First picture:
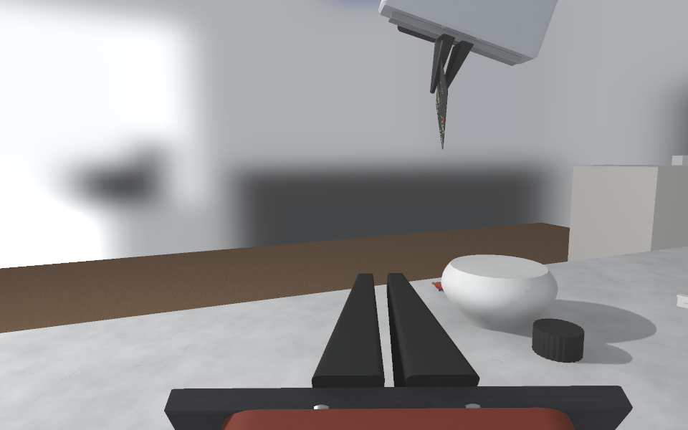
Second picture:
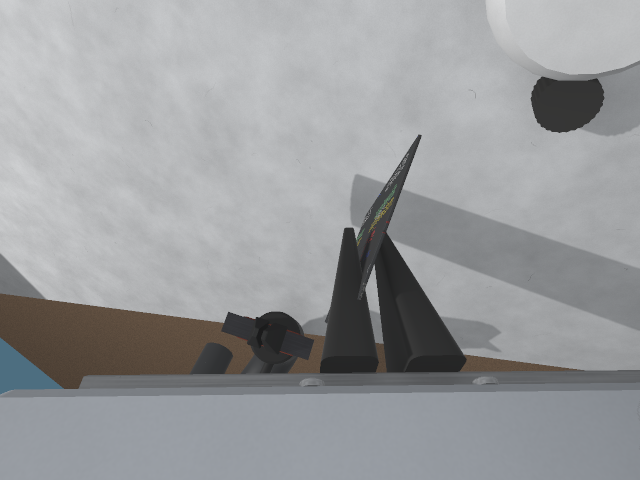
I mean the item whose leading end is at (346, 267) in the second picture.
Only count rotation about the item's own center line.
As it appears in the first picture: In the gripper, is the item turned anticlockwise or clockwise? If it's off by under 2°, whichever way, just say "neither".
Anticlockwise
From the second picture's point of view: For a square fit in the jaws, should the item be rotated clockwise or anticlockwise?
Anticlockwise
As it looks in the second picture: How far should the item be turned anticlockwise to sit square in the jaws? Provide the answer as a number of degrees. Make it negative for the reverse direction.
21.8
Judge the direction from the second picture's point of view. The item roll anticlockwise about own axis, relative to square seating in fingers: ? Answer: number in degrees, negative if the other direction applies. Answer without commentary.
-21.8
